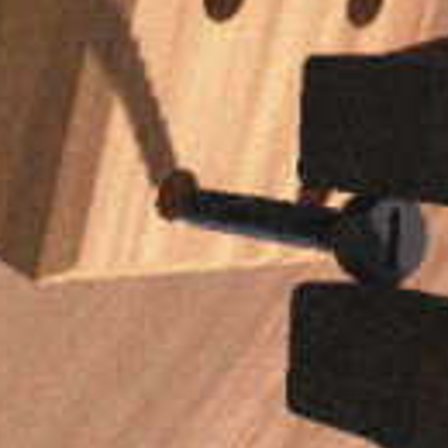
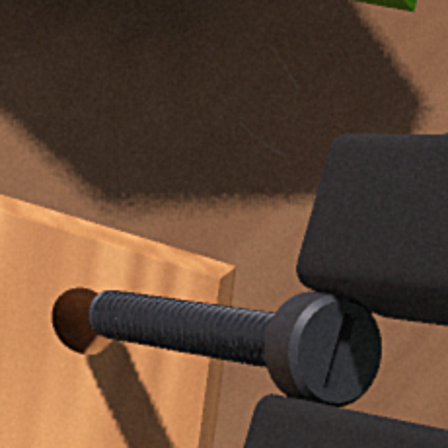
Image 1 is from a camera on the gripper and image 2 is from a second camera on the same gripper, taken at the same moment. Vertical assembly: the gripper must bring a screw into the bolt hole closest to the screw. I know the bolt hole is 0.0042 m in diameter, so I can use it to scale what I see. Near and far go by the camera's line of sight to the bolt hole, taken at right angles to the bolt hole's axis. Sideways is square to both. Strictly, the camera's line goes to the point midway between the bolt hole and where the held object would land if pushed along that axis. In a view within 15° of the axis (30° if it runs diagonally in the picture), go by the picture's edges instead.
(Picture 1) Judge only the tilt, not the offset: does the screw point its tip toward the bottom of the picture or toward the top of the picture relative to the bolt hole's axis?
down
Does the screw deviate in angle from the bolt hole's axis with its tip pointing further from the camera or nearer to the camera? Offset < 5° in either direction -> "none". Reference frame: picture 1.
further
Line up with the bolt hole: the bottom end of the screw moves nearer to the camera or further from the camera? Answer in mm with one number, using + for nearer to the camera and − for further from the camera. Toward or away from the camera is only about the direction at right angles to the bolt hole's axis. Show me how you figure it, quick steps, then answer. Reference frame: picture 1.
Picture 1: tip at (195, 207), bolt hole at (177, 195)
Picture 2: tip at (108, 313), bolt hole at (83, 320)
Let g be the gap along the axis, d the offset away from picture 1's camera, and s the offset downward in picture 1
s ≈ 0.2 mm
In picture 1 it looks 1.5 mm out along the axis: 0.77 g + 0.64 d = 1.5
In picture 2 it looks 0.3 mm across the axis (down is positive): -0.88 d - 0.47 s = 0.3
Solving: g = 2.3 mm, d = -0.4 mm
Final answer: -0.4
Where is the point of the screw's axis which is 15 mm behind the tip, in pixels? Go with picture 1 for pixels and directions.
(334, 230)
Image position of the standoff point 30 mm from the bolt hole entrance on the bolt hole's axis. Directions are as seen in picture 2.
(359, 174)
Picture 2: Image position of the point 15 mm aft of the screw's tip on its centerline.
(270, 340)
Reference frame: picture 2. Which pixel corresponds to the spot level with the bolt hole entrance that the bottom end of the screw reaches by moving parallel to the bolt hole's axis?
(91, 322)
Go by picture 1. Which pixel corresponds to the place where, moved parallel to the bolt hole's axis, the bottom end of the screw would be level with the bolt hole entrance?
(172, 195)
